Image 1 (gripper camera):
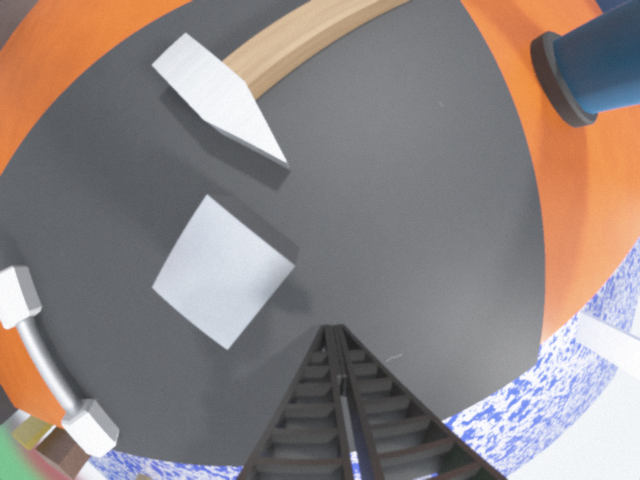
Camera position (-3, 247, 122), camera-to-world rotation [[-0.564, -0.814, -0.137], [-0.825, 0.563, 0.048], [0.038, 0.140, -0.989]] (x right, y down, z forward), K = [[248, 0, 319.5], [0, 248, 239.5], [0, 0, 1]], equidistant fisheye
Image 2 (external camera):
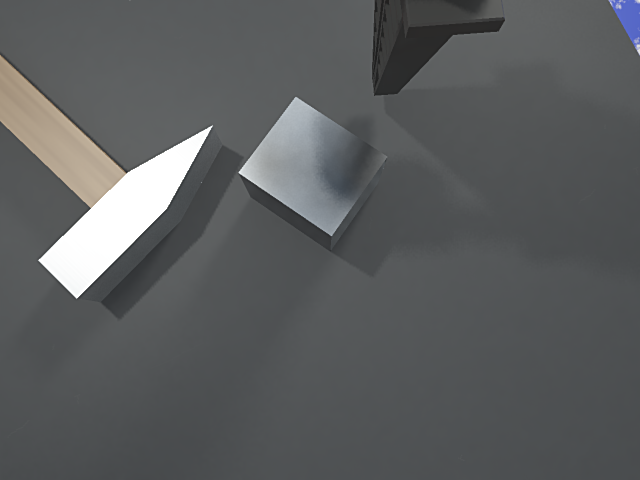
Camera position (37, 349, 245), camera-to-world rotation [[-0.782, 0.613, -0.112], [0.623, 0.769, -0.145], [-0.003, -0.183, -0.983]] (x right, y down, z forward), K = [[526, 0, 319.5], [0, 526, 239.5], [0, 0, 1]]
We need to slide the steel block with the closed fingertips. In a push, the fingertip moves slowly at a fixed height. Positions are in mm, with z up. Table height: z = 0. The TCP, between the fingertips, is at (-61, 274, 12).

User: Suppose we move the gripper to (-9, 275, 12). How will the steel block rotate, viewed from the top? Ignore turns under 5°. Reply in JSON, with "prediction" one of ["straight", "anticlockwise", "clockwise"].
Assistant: {"prediction": "anticlockwise"}

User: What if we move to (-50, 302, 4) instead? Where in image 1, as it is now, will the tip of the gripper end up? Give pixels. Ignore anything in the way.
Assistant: (278, 337)

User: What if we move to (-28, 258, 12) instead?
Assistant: (323, 264)
